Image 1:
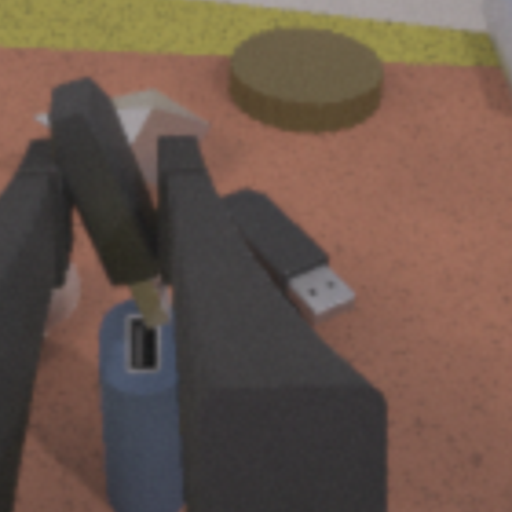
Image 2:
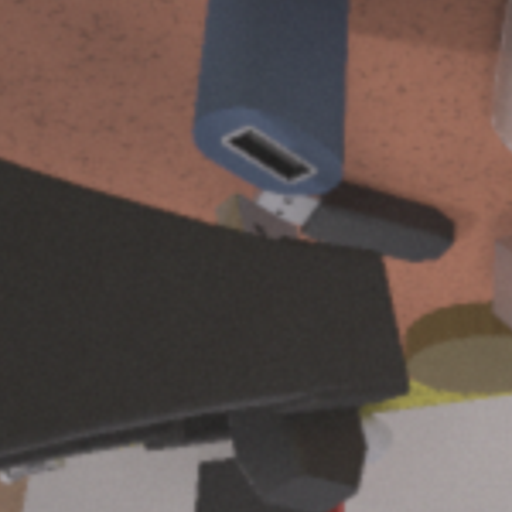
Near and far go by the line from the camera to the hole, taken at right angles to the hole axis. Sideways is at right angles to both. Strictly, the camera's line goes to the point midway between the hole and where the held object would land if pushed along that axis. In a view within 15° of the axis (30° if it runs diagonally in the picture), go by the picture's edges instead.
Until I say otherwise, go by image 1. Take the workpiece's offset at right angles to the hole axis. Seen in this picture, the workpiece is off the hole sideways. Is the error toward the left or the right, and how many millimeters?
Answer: Toward the right, 3.0 mm
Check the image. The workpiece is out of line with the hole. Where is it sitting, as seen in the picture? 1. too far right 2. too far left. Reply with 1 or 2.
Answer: 1
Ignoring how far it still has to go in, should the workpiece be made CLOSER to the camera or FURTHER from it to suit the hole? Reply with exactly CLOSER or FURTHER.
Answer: CLOSER
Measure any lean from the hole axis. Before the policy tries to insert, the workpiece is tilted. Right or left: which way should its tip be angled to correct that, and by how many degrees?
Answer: Left, 17 degrees
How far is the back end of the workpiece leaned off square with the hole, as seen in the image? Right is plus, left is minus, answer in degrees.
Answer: -17°
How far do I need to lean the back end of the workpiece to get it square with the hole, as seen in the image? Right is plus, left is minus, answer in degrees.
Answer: 17°
